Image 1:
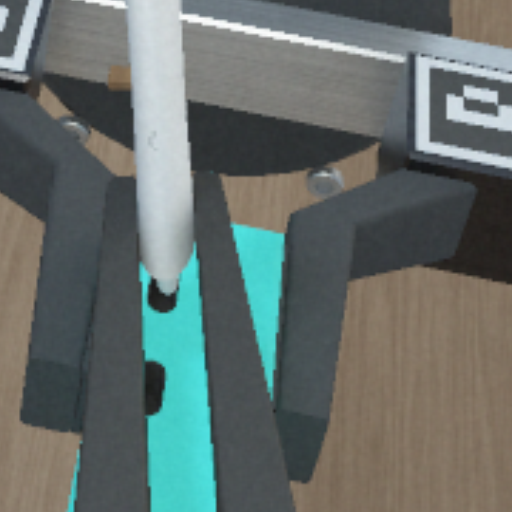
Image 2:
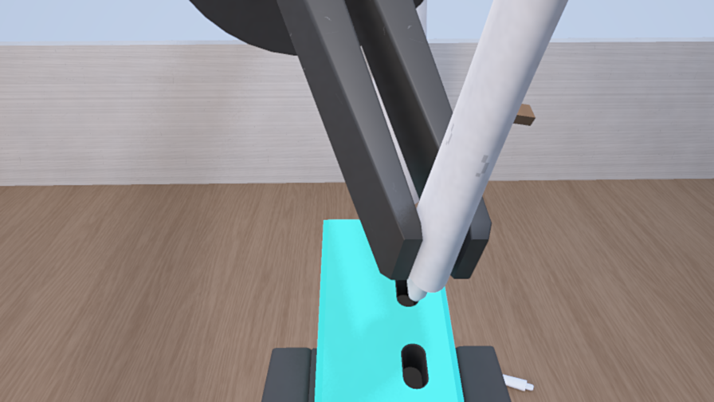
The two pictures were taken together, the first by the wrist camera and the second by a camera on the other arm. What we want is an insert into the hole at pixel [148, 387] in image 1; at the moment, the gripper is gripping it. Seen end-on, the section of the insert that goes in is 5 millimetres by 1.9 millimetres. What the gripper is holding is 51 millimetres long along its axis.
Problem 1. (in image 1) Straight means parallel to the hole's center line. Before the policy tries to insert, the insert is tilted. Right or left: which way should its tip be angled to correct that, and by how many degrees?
Left, 11 degrees

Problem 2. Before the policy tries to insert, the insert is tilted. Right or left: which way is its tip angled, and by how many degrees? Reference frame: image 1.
Right, 11 degrees

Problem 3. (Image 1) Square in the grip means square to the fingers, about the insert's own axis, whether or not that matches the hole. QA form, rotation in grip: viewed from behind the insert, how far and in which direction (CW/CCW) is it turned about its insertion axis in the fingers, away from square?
9° CW

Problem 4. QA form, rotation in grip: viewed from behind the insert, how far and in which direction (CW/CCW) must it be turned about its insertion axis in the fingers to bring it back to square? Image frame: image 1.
9° CCW

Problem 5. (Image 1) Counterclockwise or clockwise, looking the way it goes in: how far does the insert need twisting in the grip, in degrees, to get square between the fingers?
counterclockwise, 9 degrees

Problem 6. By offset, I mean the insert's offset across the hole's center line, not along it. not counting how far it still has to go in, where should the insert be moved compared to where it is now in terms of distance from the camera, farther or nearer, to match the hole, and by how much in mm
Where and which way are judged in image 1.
nearer, 6.3 mm

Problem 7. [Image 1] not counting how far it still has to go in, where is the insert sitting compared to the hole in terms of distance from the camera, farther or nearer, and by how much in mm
farther, 6.3 mm
